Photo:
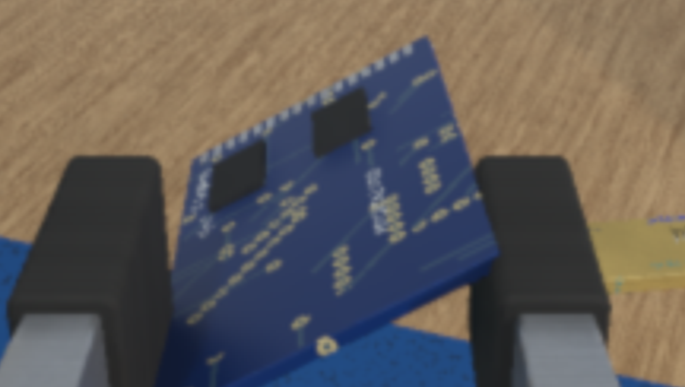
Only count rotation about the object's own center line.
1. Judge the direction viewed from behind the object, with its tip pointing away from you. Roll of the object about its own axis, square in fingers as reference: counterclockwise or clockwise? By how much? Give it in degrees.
28° counterclockwise
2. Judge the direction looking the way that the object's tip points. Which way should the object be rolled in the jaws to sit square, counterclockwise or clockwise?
clockwise
